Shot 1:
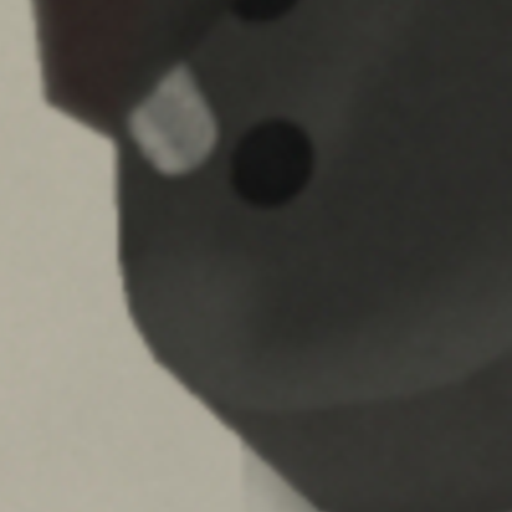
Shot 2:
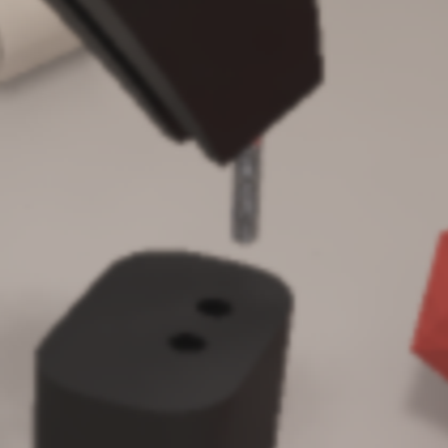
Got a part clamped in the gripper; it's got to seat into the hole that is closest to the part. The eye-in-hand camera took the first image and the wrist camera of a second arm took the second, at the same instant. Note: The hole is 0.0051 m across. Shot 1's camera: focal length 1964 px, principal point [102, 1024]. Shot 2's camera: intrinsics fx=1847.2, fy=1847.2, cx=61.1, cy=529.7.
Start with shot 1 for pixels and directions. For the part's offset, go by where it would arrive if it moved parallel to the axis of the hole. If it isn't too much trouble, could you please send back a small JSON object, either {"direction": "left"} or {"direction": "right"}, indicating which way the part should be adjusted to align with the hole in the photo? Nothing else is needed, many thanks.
{"direction": "right"}

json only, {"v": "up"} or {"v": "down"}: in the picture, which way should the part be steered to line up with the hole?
{"v": "up"}

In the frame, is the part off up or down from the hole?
down
